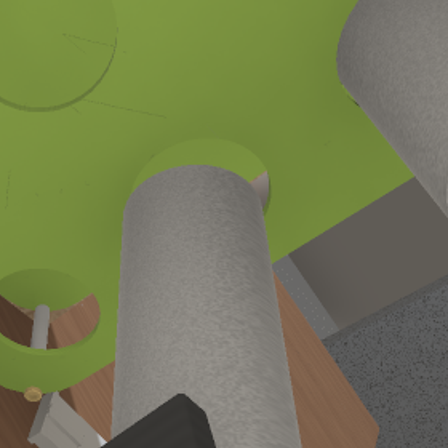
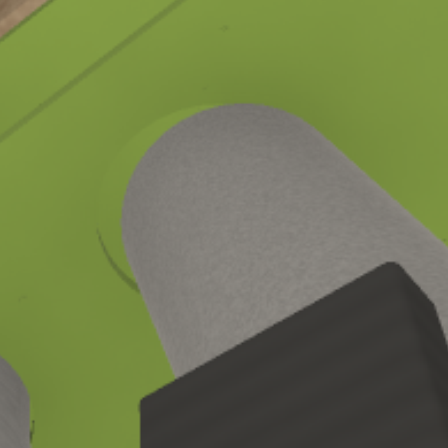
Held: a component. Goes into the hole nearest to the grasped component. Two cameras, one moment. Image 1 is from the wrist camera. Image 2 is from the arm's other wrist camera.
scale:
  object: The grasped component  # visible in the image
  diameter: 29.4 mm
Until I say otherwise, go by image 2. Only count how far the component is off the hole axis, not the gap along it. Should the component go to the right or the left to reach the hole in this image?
The left

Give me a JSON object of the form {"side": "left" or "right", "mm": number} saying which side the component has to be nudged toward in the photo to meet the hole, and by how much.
{"side": "left", "mm": 2.3}

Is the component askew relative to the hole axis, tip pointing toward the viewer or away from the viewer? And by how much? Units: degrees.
away, 8°

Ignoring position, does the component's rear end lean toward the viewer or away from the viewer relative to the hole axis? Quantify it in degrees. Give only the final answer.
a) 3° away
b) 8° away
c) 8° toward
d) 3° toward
c

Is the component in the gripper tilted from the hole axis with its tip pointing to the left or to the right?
left

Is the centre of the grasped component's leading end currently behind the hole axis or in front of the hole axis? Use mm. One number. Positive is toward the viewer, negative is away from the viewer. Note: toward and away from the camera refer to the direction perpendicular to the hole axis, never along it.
0.6
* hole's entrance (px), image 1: [199, 201]
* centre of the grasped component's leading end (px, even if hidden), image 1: [190, 212]
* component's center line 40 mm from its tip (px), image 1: [198, 365]
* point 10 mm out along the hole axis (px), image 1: [205, 227]
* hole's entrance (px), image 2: [214, 212]
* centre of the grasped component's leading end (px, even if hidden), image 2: [233, 212]
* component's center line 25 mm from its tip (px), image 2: [288, 290]
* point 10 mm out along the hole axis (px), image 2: [226, 252]
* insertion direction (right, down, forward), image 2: [-0.04, -0.36, 0.93]
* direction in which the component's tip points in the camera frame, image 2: [-0.11, -0.20, 0.97]
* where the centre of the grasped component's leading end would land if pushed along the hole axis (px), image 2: [230, 203]
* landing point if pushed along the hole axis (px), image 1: [189, 207]

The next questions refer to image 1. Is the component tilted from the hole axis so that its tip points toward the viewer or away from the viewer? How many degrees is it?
toward, 8°

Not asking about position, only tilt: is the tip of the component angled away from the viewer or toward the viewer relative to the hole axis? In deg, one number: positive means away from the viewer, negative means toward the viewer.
-8
